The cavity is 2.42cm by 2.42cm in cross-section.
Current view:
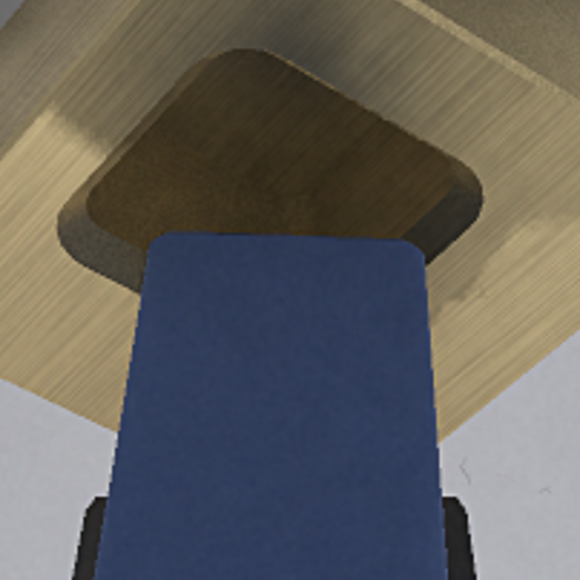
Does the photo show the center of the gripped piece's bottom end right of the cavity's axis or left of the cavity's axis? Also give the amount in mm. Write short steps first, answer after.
Leading end at [287, 310], cavity at [268, 215]
Gap along the axis ≈ 1.6 mm
Pushed straight in, it lands at [287, 289]
Its miss has a component of 21.2 px right
Scale that way ≈ 11.99 px/mm
Offset = 21.2 / 11.99 = 1.8 mm
So: right, 1.8 mm

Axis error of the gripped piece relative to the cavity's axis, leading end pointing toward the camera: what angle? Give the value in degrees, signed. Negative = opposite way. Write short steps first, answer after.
If it were straight, the gripped piece would be seen about 57° from end-on
It's seen about 63° from end-on
Its tail end leans 63 - 57 = 6° away from the camera, so its leading end points toward the camera
So: +6

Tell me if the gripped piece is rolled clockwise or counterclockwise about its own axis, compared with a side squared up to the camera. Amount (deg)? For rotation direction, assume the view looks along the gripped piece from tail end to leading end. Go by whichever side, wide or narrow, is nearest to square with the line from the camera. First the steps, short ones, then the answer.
Across its leading end, its midline runs from [162, 305] to [413, 315]
Square to the camera, that would run from [161, 303] to [413, 317]
So it's rolled about 2° counterclockwise
So: counterclockwise, 2°

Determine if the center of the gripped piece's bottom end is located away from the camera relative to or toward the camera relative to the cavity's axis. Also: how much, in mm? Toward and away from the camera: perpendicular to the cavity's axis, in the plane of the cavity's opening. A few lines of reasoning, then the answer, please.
Leading end at [287, 310], cavity at [268, 215]
Gap along the axis ≈ 1.6 mm
Pushed straight in, it lands at [287, 289]
Its miss has a component of 74.2 px away from the camera
Scale that way ≈ 8.56 px/mm
Offset = 74.2 / 8.56 = 8.7 mm
So: away, 8.7 mm
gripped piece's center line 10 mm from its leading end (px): [280, 464]
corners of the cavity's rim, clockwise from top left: [234, 54], [476, 194], [297, 355], [64, 236]
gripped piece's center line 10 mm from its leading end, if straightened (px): [285, 456]
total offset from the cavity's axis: 8.8 mm
